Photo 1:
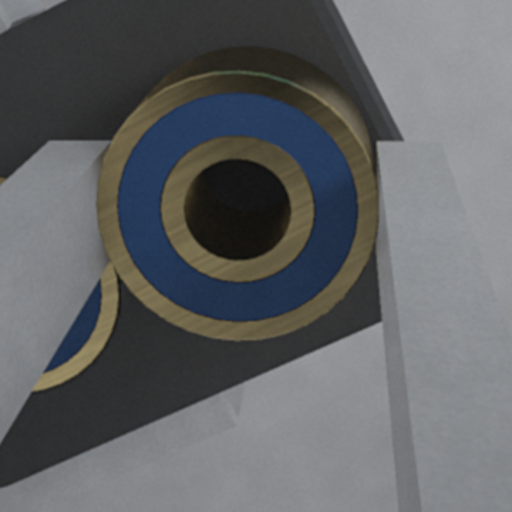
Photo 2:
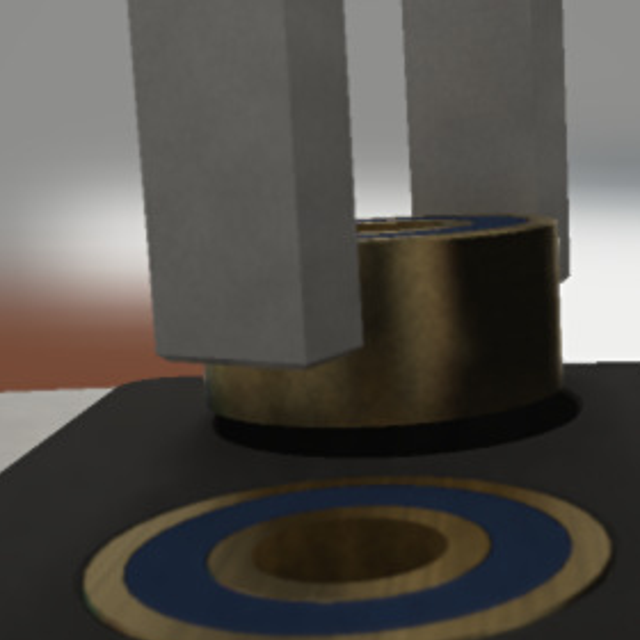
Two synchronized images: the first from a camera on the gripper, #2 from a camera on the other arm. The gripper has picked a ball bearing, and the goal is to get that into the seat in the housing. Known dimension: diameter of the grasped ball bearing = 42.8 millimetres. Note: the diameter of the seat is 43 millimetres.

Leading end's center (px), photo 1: (249, 167)
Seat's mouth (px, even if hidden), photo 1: (244, 175)
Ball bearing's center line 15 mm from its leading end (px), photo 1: (240, 199)
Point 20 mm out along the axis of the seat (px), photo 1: (228, 222)
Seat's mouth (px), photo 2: (397, 409)
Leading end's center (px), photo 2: (385, 388)
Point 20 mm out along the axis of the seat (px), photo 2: (389, 241)
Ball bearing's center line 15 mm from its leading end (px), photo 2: (378, 264)
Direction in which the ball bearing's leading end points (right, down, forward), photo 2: [0.05, 0.99, 0.13]
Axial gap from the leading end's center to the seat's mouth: 2.1 mm
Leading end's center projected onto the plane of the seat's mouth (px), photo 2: (386, 405)
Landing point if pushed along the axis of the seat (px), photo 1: (250, 162)
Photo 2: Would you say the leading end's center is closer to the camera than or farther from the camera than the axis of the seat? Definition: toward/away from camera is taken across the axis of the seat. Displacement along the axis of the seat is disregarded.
Farther
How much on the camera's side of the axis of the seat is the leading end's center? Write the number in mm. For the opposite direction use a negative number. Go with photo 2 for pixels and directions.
-2.3
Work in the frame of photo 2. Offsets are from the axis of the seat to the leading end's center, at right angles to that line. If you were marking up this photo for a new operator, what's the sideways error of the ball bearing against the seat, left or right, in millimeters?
Left, 1.3 mm
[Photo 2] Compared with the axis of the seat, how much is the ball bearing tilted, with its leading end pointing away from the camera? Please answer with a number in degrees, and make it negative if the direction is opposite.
-1.5
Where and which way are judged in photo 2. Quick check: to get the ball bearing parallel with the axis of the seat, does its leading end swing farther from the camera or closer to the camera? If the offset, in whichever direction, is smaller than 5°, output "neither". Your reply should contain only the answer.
neither
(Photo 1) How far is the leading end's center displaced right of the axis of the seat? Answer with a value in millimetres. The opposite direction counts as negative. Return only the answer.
+0.4
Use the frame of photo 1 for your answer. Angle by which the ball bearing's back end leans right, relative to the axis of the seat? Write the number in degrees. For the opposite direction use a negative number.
+0.8
